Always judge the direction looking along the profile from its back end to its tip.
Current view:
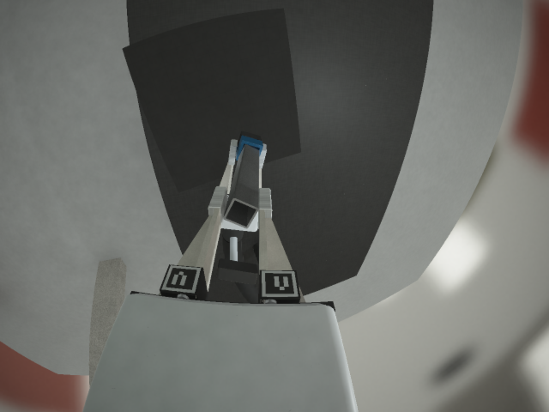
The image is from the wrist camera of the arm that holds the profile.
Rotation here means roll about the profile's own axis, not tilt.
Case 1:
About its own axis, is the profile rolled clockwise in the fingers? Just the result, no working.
yes
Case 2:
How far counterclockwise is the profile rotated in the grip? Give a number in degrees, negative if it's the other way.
-25
